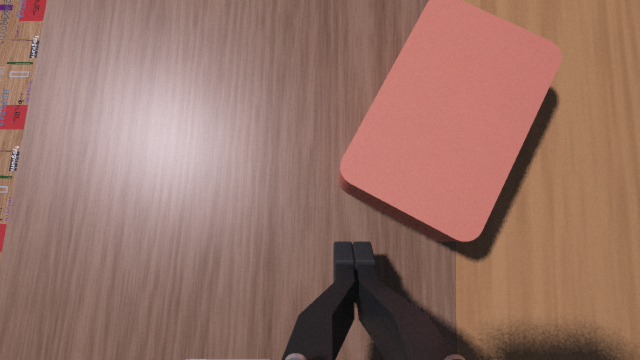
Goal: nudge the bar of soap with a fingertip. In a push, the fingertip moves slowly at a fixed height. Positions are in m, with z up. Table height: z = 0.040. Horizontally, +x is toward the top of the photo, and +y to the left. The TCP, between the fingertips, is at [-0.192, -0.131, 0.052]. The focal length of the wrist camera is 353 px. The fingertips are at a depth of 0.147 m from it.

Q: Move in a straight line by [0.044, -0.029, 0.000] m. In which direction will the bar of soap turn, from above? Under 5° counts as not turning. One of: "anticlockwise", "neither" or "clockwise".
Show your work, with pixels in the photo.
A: The push goes from [351, 261] to [415, 159].
In the photo, it goes mostly up.
The center of mass is at [442, 121].
The push's line passes through the center of mass.
Pushing up, through the center of mass, slides it with almost no turn.
Answer: neither
